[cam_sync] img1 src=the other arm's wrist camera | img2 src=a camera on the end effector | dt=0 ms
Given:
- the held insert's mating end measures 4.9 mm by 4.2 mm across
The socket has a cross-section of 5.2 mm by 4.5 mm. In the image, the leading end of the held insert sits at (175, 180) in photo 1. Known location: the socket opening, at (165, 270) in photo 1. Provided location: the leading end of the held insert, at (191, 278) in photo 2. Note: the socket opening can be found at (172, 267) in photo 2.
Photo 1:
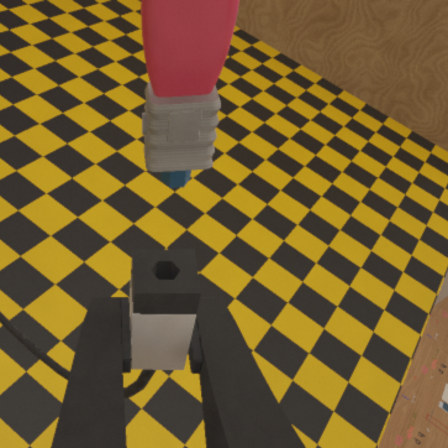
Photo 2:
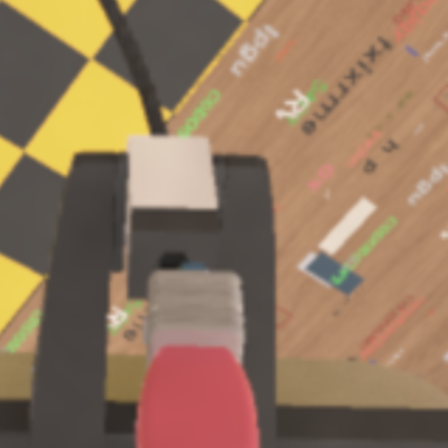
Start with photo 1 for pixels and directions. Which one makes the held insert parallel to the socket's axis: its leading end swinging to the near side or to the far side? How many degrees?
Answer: 1 degree to the far side
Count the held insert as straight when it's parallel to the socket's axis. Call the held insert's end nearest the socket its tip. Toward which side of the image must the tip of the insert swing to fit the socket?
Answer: Left
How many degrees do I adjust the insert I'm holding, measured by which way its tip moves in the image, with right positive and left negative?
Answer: -3°
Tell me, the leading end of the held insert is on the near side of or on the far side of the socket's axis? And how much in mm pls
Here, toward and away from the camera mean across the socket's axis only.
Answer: 8 mm to the far side
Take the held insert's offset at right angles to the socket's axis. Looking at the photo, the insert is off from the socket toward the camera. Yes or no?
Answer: No
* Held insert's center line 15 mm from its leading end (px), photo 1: (182, 92)
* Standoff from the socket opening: 13 mm
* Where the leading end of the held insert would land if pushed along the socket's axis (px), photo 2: (185, 215)
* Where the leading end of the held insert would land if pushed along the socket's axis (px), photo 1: (167, 240)
